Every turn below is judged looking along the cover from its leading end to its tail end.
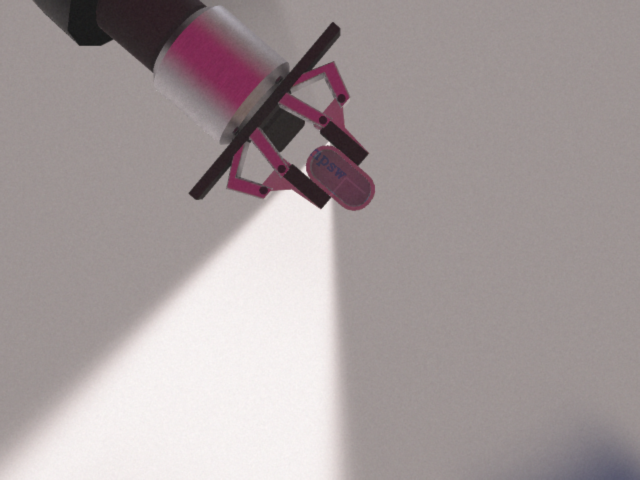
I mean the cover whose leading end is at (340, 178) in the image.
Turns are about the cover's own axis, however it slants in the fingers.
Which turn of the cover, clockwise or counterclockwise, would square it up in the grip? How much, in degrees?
0°
